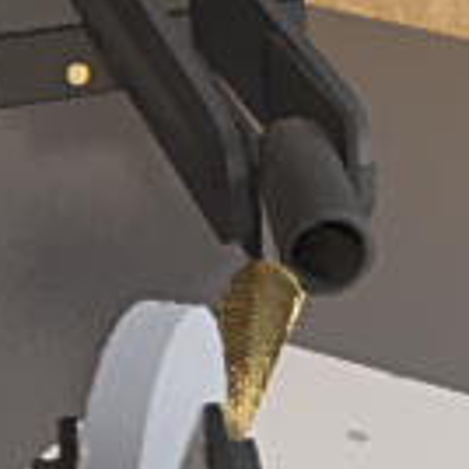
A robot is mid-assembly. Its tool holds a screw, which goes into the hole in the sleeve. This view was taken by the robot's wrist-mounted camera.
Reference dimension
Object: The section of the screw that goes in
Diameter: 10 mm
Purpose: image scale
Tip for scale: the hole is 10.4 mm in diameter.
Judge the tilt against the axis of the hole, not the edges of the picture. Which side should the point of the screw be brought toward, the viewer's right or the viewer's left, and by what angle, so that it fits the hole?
The viewer's left, 20°
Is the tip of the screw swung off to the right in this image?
Yes.
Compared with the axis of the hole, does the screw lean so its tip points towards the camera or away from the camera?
away
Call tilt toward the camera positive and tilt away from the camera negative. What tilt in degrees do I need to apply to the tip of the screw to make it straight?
+8°
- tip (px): (266, 291)
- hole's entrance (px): (328, 255)
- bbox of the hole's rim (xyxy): [289, 220, 366, 289]
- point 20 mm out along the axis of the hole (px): (358, 337)
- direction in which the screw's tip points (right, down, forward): [0.28, -0.37, 0.88]
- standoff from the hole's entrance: 2 mm
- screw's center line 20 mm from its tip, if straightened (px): (289, 378)
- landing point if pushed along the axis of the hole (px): (264, 283)
